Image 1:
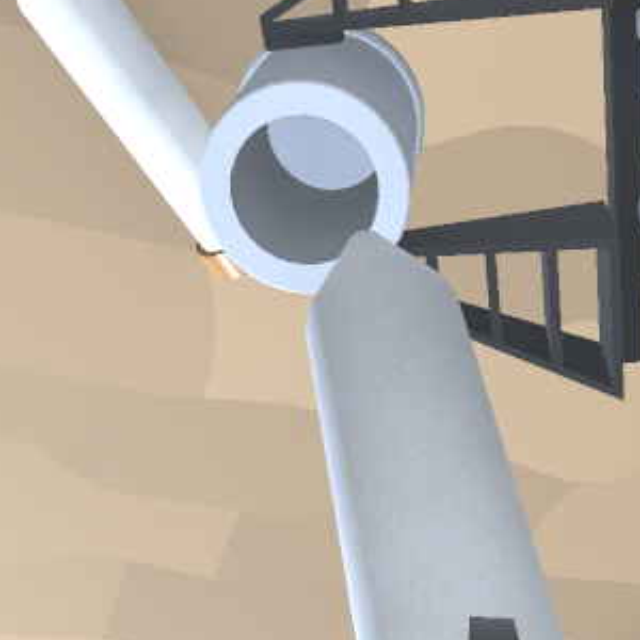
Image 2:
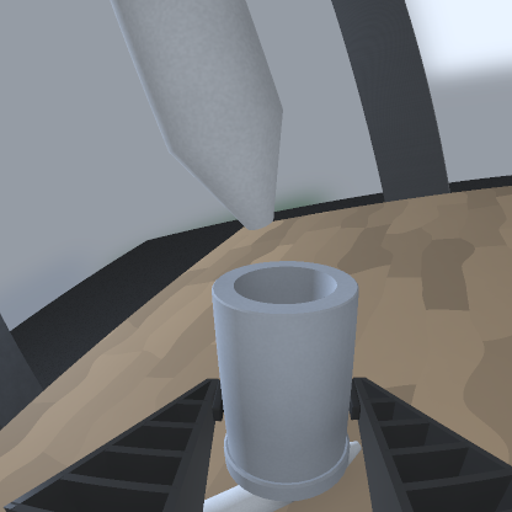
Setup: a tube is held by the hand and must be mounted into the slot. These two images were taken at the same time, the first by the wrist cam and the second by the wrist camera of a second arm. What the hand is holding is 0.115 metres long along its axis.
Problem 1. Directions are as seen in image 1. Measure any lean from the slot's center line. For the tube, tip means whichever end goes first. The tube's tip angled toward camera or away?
toward
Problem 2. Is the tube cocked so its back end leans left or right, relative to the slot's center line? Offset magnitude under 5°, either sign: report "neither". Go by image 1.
right
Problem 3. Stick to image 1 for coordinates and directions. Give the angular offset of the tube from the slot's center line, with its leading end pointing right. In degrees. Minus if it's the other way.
-15
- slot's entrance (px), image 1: [304, 191]
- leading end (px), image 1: [365, 245]
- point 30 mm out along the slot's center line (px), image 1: [285, 243]
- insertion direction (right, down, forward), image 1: [0.01, -0.51, 0.86]
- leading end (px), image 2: [260, 223]
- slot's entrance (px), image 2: [285, 283]
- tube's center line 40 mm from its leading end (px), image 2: [192, 40]
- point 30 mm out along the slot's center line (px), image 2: [284, 161]
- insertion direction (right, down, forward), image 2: [0.00, 0.92, 0.39]
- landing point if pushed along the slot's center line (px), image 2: [262, 300]
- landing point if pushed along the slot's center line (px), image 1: [371, 215]
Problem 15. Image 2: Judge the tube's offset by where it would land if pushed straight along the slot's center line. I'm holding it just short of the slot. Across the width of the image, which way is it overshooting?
To the left.
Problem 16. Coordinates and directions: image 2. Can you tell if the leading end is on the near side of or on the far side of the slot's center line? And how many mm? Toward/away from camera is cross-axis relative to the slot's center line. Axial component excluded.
near side, 11 mm
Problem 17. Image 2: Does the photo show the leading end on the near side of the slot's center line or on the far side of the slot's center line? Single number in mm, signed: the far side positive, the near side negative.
-11
